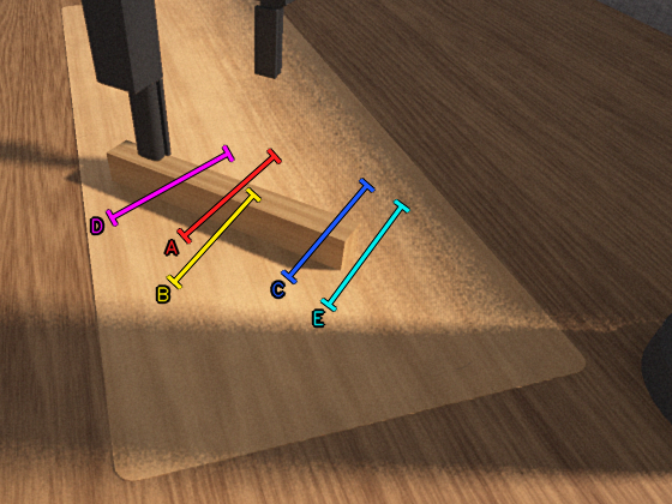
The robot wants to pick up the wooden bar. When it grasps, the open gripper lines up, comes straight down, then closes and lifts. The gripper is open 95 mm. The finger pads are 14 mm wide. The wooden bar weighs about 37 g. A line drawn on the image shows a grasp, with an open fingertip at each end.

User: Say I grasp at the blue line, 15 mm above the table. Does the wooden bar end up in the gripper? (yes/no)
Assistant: yes
